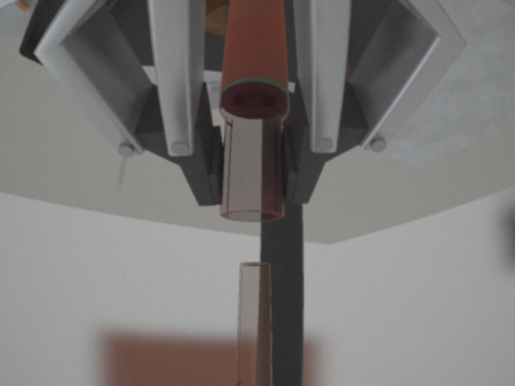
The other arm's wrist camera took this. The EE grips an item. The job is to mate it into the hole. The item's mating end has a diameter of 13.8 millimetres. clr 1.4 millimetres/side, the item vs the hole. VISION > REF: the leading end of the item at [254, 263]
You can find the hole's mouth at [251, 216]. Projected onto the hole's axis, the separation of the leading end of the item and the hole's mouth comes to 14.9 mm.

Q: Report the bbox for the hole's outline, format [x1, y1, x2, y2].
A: [226, 211, 276, 221]
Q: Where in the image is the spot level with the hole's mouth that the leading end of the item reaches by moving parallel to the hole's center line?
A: [255, 222]
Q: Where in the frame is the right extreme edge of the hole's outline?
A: [276, 217]
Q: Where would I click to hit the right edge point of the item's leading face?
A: [270, 263]
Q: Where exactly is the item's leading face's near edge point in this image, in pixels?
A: [255, 264]
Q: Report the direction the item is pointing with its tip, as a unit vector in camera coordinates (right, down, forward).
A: [0.01, -0.98, 0.18]
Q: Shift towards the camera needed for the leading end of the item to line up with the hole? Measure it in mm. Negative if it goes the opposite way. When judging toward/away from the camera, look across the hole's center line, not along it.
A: +12.3
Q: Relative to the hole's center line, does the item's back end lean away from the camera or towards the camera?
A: away
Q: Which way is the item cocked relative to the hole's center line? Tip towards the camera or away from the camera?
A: towards
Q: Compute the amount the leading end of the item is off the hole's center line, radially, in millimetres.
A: 12.4
